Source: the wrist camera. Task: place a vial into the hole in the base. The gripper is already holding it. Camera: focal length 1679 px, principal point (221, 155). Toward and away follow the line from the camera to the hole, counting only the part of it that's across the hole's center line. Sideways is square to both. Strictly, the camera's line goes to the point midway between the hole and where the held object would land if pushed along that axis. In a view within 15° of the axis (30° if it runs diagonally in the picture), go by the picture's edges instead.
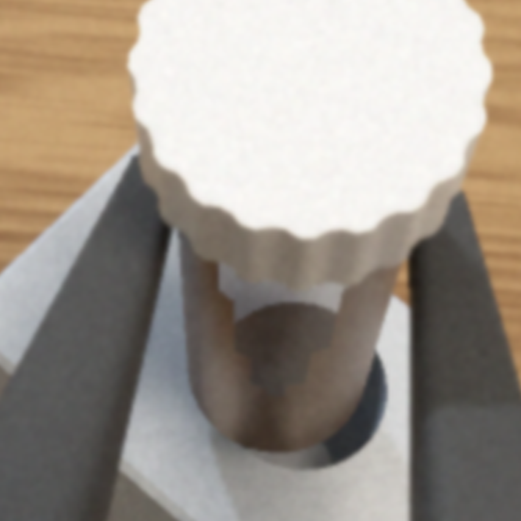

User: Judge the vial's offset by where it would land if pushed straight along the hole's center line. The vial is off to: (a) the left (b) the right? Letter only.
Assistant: a

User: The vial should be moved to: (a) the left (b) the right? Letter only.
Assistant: b

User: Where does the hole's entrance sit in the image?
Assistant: (299, 383)

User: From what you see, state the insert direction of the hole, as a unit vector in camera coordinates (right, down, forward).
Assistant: [-0.11, 0.49, 0.87]

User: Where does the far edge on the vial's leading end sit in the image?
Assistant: (304, 295)

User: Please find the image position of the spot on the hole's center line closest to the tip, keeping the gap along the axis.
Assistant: (304, 371)

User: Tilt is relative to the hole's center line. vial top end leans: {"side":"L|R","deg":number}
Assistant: {"side":"L","deg":4}

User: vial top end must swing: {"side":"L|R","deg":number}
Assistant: {"side":"R","deg":4}

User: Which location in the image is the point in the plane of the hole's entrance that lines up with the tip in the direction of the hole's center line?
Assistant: (271, 379)

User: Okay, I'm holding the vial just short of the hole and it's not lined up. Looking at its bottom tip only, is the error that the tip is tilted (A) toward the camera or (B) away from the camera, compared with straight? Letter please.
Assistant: B

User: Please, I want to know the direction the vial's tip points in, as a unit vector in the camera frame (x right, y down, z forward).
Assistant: [0.00, 0.38, 0.92]

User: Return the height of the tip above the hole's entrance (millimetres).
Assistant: 4.4 mm

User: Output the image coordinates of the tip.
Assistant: (276, 366)

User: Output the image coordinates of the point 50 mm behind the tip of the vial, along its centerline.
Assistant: (291, 233)

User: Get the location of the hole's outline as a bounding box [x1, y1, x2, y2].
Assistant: [210, 302, 387, 470]

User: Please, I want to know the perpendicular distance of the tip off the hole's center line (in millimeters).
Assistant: 3.7 mm
